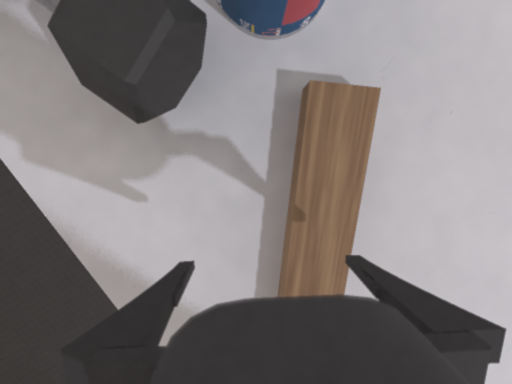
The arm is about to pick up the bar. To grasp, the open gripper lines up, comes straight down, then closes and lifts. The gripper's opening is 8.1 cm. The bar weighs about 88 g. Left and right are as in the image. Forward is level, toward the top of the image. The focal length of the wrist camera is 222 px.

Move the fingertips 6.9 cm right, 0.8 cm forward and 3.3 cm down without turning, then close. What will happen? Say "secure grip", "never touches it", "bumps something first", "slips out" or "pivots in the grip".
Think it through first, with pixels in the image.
Open fingertips: [308, 227] and [424, 223]
Their height above the table: 1.3 cm
Way in: a finger hits the bar at [309, 233].
Answer: bumps something first

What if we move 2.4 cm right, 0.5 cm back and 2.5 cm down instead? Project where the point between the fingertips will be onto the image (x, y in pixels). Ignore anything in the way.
[302, 250]

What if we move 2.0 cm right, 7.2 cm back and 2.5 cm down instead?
[293, 337]

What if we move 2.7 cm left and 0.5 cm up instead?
[219, 266]

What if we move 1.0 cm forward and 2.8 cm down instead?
[266, 226]

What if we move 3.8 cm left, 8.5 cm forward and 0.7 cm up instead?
[186, 88]

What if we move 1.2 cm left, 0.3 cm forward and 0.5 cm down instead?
[248, 252]

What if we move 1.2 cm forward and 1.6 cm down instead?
[268, 229]
